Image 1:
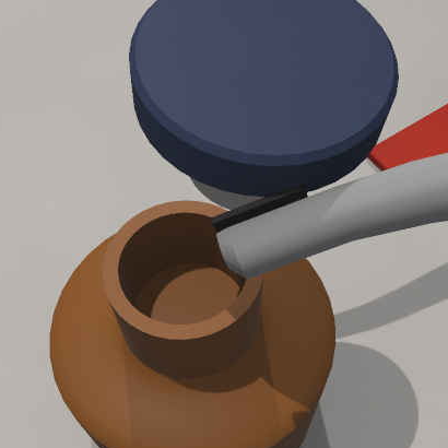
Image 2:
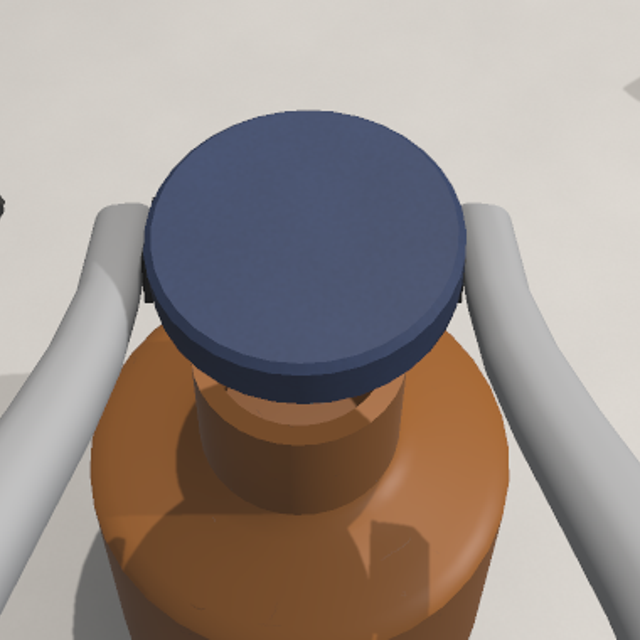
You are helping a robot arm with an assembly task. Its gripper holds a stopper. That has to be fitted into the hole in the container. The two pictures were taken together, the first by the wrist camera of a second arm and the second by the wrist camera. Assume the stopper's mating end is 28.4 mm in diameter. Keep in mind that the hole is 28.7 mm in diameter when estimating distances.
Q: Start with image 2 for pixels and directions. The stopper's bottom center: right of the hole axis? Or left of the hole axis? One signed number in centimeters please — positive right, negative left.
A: 0.2
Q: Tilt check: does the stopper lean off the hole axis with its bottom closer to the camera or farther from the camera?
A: Farther
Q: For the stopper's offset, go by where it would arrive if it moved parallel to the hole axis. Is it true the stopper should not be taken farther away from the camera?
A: No
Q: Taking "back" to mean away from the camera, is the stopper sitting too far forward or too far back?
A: too far forward
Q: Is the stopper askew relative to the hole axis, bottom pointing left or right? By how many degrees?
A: Right, 2°
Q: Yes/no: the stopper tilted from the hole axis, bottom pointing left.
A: No
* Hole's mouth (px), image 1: [183, 266]
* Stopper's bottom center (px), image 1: [251, 159]
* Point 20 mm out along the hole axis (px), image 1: [174, 211]
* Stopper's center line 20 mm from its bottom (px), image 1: [263, 70]
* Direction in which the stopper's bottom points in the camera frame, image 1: [-0.06, 0.41, 0.91]
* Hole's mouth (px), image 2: [299, 347]
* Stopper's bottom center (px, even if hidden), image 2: [309, 325]
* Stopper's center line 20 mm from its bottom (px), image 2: [304, 242]
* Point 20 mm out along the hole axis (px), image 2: [299, 273]
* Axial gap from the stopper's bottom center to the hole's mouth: 2.9 cm
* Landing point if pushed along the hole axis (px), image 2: [308, 431]
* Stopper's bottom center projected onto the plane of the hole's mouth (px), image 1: [248, 245]
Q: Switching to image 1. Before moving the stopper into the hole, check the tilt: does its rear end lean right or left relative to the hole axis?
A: Right
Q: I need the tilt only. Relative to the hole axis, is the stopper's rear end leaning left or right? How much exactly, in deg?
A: Right, 4°
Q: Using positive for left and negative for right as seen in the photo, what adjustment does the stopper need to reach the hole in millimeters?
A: +15 mm
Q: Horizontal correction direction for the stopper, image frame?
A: left
